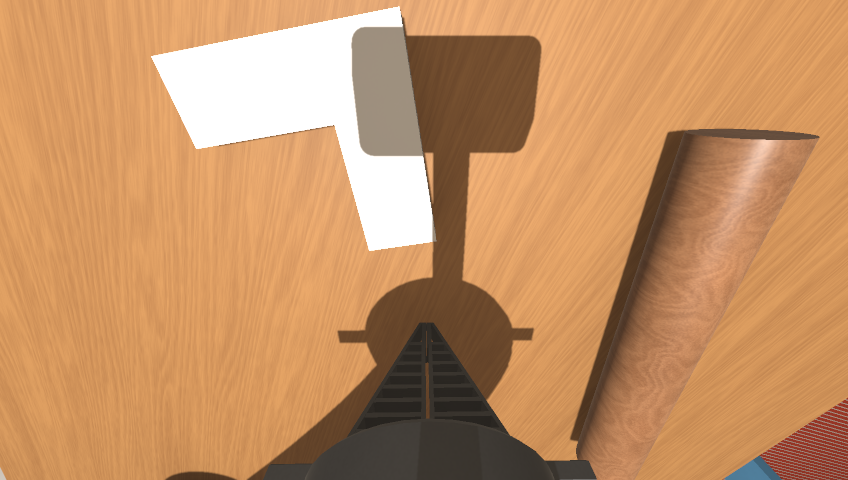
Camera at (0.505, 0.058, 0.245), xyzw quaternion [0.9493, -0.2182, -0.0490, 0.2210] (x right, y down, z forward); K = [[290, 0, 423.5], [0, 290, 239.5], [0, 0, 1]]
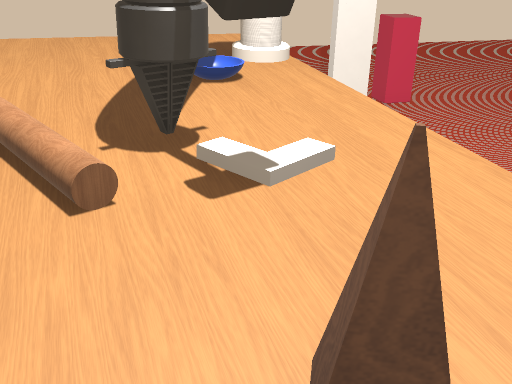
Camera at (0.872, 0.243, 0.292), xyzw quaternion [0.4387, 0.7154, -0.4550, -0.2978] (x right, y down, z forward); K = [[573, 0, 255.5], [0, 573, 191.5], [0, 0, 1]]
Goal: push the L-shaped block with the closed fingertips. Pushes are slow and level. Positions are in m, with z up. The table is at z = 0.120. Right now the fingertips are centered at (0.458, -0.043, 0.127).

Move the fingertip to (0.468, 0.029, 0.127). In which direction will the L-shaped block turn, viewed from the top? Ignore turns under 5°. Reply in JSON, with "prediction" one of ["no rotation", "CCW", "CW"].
{"prediction": "no rotation"}

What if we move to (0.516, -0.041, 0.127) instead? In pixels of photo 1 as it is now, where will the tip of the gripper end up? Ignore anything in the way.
(531, 287)
